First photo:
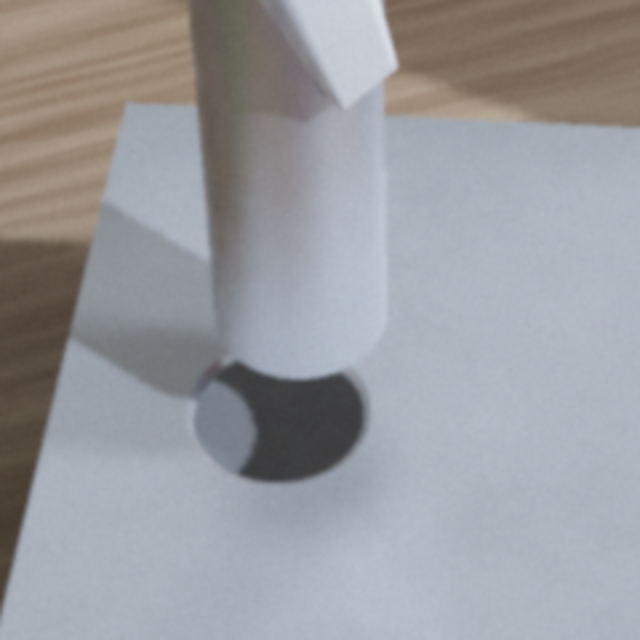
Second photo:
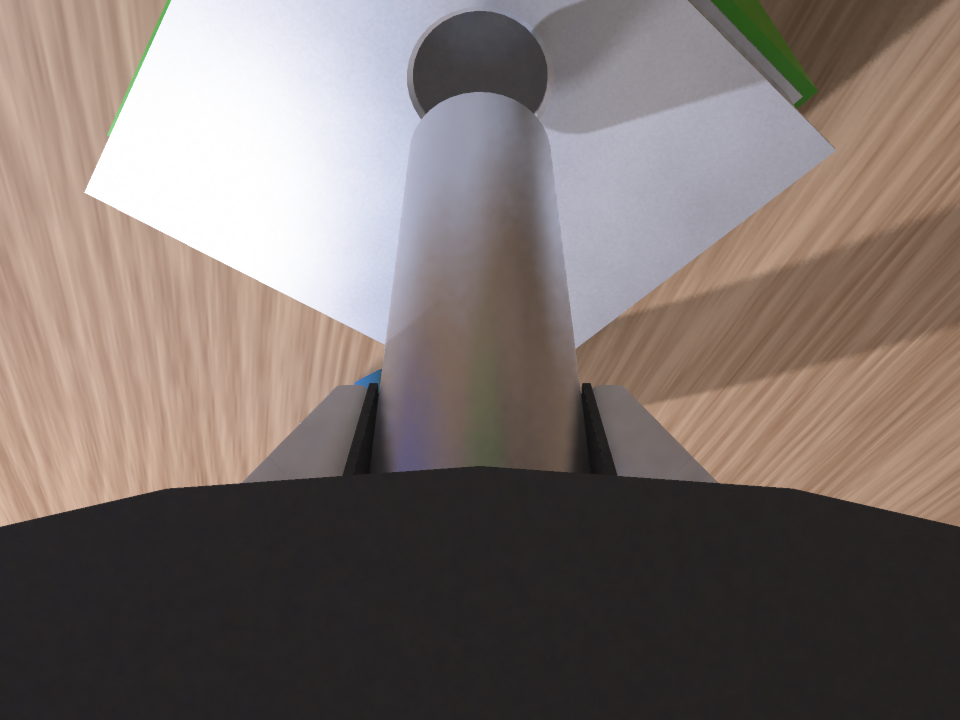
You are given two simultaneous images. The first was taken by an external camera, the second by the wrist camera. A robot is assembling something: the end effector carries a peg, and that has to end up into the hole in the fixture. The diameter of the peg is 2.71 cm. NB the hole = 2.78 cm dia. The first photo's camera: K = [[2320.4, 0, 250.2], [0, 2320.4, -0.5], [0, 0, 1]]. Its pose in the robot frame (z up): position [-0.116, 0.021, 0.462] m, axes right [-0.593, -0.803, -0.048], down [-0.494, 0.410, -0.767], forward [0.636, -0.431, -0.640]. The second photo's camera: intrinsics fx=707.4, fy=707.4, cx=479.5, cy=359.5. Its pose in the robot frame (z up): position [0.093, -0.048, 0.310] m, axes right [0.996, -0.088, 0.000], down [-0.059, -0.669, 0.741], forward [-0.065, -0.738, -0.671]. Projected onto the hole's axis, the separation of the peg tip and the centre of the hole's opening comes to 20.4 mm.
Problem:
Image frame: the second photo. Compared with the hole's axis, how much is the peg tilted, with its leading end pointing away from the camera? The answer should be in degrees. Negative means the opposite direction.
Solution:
0
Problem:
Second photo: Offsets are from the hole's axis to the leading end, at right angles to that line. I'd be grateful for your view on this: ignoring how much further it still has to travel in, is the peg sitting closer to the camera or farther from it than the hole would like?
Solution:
farther
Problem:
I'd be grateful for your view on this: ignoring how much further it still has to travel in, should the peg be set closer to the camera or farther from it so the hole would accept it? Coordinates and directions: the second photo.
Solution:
closer
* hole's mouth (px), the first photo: (278, 410)
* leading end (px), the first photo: (300, 312)
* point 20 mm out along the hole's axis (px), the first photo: (273, 327)
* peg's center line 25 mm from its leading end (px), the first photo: (295, 199)
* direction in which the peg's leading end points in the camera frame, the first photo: [0.05, 0.77, 0.64]
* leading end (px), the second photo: (479, 159)
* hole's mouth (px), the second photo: (480, 82)
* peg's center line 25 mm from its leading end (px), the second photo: (479, 241)
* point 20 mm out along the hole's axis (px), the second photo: (480, 134)
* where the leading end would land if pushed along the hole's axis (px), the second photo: (479, 106)
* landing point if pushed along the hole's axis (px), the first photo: (305, 397)
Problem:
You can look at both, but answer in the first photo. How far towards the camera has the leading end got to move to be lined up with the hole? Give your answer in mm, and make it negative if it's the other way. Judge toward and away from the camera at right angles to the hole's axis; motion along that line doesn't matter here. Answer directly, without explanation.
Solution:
+2
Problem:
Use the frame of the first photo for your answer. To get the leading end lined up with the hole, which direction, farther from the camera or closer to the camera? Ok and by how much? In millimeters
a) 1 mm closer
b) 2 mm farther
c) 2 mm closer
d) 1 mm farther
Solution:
c
